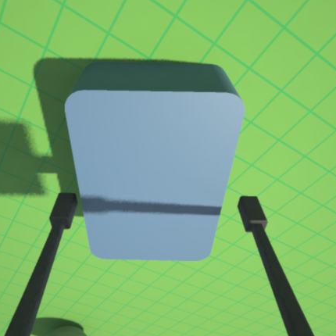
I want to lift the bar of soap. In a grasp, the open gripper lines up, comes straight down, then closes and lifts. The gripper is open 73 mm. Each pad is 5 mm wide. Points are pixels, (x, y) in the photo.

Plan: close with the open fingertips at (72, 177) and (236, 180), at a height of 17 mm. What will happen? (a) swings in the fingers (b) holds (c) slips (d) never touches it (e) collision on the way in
b
